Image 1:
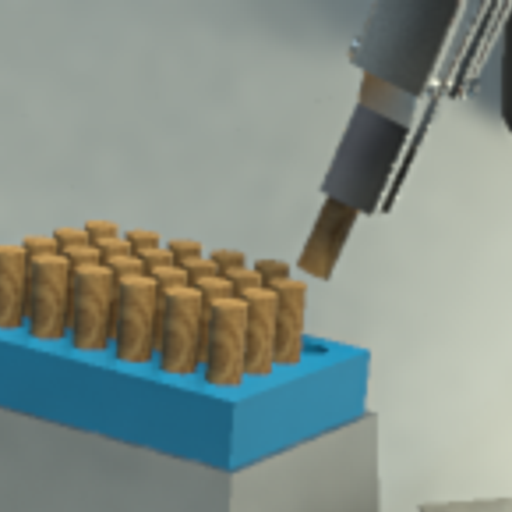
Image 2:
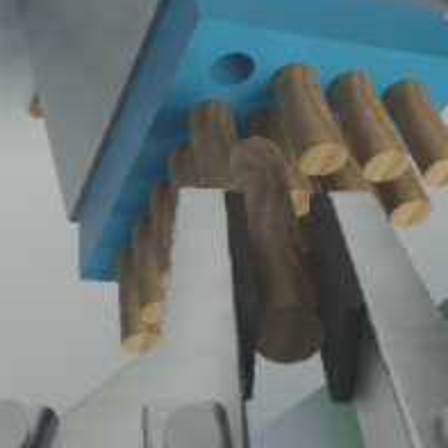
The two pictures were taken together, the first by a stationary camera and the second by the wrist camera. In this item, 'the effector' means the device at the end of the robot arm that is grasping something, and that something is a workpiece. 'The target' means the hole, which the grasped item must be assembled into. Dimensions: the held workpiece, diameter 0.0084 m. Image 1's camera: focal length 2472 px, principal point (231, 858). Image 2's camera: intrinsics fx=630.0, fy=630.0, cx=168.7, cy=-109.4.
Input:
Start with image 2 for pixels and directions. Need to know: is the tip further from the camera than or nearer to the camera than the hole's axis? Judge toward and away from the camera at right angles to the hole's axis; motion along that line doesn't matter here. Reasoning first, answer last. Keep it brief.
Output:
Image 2: tip at (255, 159), hole at (232, 69)
Image 1: tip at (312, 272), hole at (310, 348)
Let g be the gap along the axis, d the offset away from image 2's camera, and s the offset to the right in image 2
s ≈ -0.3 mm
In image 2 it looks 14.3 mm out along the axis: 0.76 g + 0.65 d = 14.3
In image 1 it looks -1.0 mm across the axis (right is positive): -1.0 d + 0.04 s = -1.0
Solving: g = 18.0 mm, d = 1.0 mm
=> Further
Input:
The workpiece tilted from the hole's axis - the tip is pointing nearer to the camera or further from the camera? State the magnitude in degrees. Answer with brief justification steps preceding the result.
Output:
If it were straight, the workpiece would be seen about 57° from end-on
It's seen about 37° from end-on
Its rear end leans 57 - 37 = 20° nearer to the camera, so its tip points further from the camera
=> 20° further
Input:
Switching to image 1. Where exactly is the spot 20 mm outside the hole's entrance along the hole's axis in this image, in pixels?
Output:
(317, 264)
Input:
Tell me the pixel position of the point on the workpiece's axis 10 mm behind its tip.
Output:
(330, 232)
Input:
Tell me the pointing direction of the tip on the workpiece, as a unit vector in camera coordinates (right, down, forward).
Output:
[-0.41, 0.83, 0.37]
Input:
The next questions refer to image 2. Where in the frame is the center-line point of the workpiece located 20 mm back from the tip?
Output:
(273, 259)
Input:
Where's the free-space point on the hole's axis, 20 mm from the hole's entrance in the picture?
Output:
(259, 166)
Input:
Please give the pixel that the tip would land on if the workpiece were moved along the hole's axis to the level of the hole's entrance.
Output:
(231, 73)
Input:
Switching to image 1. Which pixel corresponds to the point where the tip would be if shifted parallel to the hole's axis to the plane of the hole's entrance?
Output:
(305, 348)
